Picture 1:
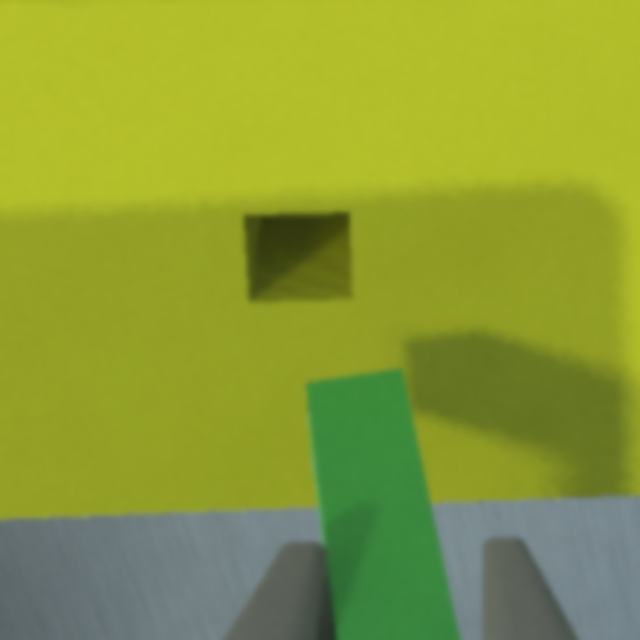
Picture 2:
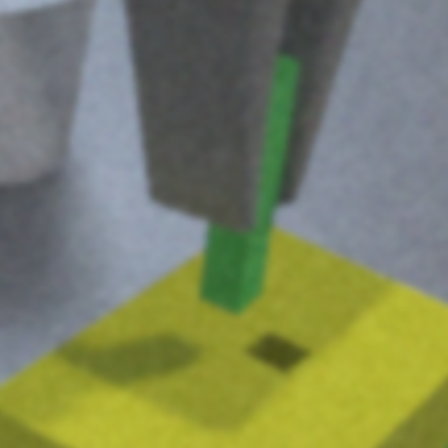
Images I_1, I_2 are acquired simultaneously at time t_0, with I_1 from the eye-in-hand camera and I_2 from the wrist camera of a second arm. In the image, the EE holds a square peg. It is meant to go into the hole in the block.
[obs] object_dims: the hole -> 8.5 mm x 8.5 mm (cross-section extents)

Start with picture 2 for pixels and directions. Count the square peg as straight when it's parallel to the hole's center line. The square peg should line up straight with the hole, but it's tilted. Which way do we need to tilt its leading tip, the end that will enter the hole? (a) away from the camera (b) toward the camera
b

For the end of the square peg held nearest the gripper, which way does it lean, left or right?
left

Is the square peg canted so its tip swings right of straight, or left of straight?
Right

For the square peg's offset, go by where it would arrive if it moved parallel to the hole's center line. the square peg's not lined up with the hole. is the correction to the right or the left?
to the right

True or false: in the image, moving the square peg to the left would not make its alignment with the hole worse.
False

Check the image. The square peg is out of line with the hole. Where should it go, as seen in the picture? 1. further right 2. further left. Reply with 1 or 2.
1
